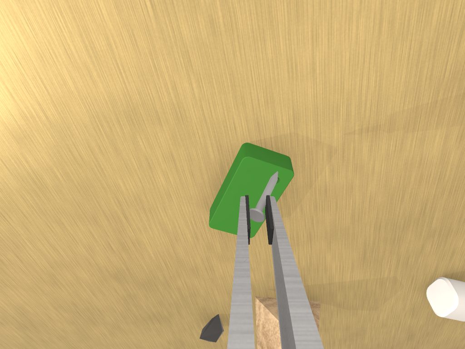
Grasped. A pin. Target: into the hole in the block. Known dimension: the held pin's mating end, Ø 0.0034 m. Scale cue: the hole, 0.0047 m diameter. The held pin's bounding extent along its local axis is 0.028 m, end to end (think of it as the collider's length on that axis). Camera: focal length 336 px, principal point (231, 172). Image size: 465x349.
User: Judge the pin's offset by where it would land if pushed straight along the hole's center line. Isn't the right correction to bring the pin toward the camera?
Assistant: No
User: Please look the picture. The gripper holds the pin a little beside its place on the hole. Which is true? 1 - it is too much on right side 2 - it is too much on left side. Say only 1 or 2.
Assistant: 1
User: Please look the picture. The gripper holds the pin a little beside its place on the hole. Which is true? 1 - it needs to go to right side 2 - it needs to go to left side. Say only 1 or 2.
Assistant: 2
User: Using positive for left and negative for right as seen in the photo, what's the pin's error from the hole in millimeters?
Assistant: -2 mm
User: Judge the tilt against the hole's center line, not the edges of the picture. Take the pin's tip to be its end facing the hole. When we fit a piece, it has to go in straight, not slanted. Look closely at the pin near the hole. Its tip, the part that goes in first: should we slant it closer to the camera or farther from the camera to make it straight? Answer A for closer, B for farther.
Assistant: B
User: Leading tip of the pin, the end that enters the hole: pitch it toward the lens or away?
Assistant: Away
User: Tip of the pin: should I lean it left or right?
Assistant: Left.
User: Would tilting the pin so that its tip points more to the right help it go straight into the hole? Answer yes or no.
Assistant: no
